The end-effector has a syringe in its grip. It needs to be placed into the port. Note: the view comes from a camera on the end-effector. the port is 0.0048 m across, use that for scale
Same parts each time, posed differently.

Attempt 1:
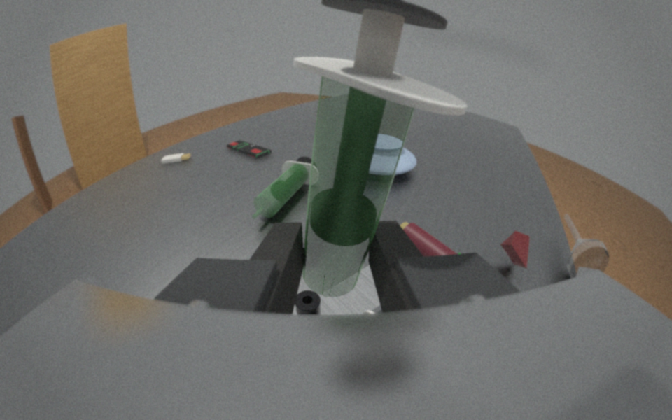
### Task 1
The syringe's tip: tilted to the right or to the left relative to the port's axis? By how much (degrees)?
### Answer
6.1° left
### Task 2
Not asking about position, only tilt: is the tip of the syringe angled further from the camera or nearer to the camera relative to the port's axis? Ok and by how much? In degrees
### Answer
6.1° further
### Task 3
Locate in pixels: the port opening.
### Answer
(307, 300)

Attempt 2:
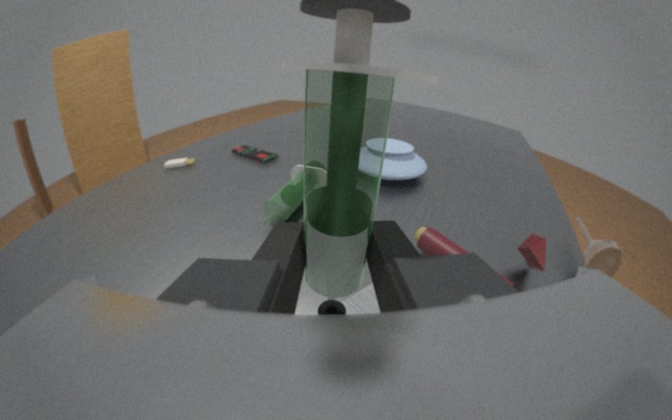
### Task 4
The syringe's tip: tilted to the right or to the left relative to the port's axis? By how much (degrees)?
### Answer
2.5° left
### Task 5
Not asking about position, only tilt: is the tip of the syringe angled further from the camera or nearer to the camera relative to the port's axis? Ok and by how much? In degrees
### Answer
0.1° further
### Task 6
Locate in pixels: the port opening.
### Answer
(331, 310)

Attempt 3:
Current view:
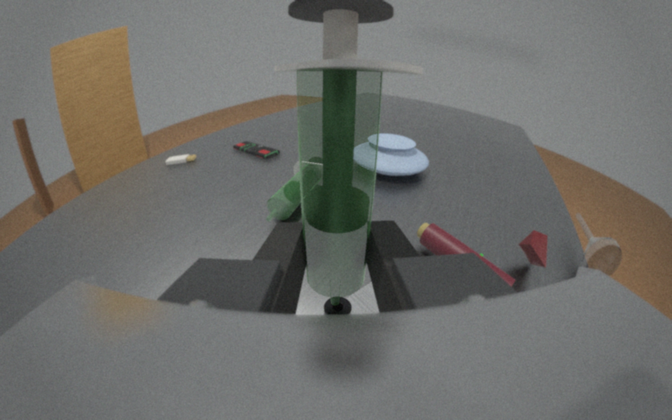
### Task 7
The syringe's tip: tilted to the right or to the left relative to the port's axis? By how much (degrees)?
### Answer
0.1° right
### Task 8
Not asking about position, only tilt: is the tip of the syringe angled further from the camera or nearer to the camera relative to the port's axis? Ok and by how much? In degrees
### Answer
3.7° nearer
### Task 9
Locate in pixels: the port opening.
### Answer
(337, 306)

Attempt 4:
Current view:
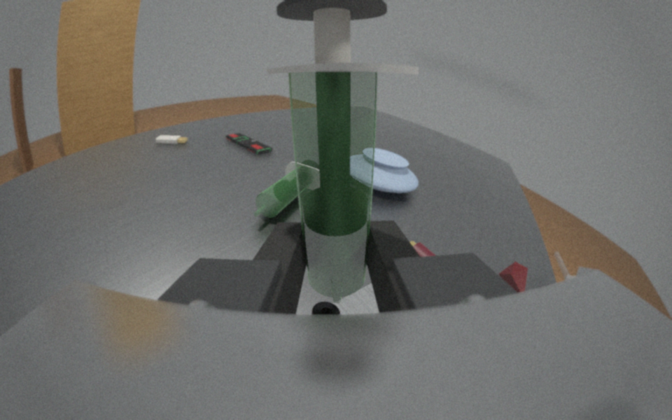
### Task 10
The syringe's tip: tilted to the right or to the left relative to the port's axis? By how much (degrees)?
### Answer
11.6° right
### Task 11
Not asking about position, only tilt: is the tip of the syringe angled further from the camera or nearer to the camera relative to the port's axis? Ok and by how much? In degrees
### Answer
3.8° further
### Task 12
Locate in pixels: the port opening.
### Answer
(326, 312)

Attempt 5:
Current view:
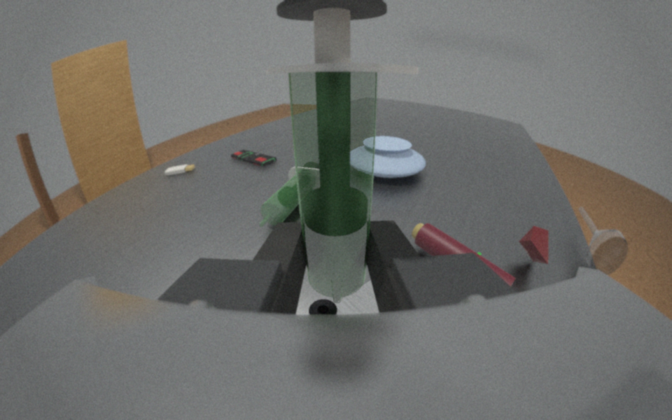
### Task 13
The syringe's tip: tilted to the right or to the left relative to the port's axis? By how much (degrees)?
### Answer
0.6° left
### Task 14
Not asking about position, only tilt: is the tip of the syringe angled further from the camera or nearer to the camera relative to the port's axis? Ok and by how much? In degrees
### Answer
0.3° further
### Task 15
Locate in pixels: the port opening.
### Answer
(322, 309)

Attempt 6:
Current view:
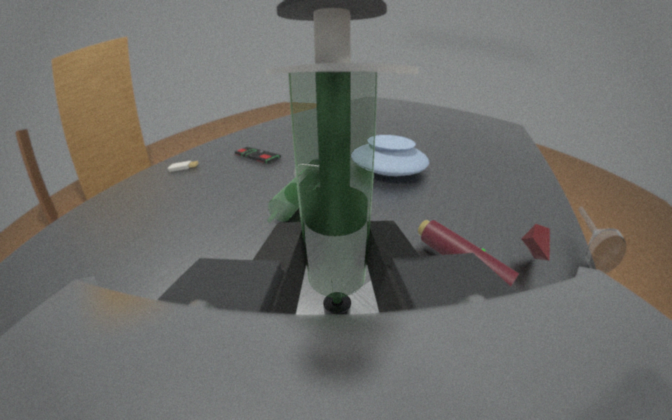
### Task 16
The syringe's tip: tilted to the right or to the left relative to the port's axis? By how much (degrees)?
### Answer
0.0°
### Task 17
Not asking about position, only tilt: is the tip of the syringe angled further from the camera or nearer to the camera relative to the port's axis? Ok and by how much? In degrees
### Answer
0.0°
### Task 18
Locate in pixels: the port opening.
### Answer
(337, 302)

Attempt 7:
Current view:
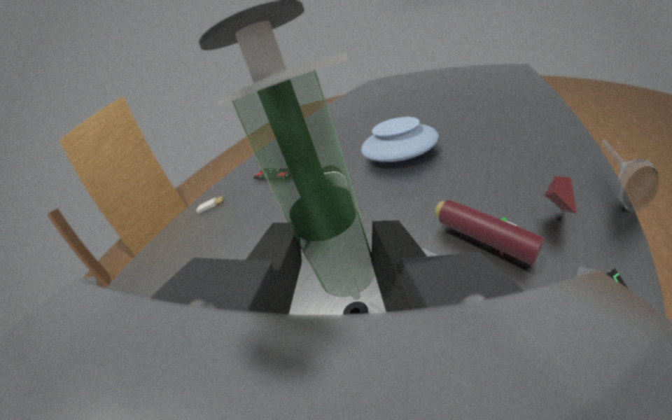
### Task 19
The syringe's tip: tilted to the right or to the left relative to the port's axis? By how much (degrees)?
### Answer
2.6° left
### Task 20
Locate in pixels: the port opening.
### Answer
(355, 311)

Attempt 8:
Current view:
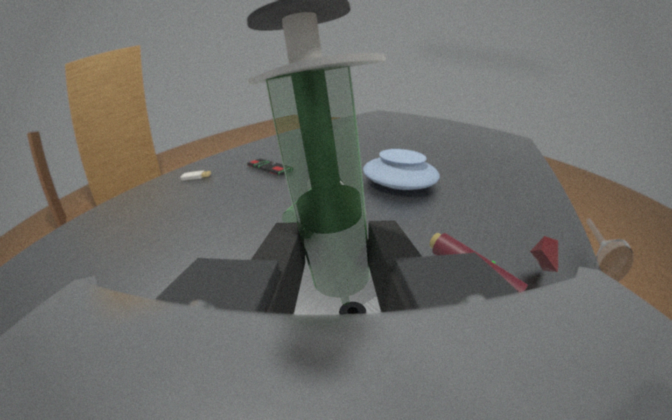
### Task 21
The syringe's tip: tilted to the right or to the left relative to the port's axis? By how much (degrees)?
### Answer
6.4° right
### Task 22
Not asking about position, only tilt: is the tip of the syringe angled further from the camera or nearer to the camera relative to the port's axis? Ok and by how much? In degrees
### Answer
1.0° further
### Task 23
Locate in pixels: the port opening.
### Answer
(352, 311)
